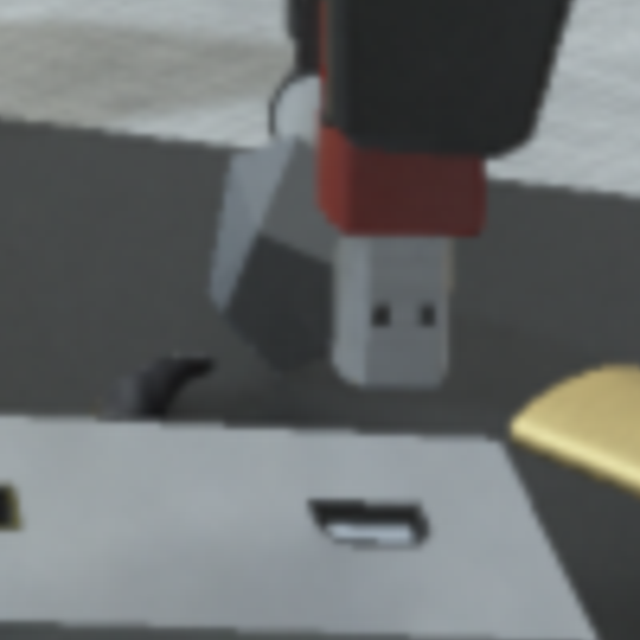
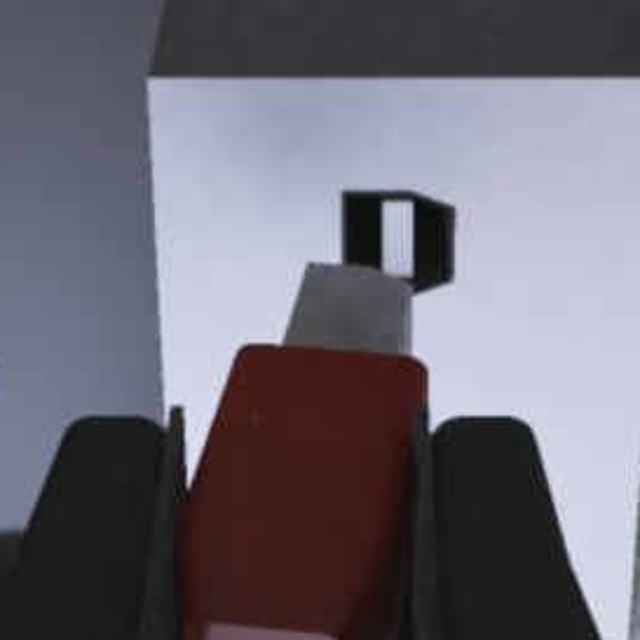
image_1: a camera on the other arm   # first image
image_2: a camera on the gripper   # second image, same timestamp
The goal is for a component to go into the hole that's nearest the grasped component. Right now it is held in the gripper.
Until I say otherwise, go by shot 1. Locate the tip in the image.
(392, 377)

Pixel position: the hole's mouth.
(371, 523)

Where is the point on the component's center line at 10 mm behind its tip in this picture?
(397, 248)

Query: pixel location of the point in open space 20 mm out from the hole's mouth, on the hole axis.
(403, 280)

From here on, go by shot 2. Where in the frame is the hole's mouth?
(398, 244)

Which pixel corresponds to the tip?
(360, 311)

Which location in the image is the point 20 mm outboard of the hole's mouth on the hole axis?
(403, 390)

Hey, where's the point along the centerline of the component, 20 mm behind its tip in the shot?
(313, 492)

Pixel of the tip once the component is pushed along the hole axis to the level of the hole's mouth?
(360, 235)

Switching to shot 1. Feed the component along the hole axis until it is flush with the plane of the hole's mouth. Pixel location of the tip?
(375, 509)

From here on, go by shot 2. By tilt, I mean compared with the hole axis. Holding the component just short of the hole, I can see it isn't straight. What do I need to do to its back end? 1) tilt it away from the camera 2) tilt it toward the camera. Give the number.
2

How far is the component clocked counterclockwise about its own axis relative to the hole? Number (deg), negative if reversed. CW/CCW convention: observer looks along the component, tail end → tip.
0

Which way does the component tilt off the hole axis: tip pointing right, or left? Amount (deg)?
9° right

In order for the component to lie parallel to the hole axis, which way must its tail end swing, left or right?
right

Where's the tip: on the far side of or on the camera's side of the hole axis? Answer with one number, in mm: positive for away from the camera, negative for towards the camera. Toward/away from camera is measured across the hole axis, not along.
-1

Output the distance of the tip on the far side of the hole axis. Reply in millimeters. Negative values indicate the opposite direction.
-1
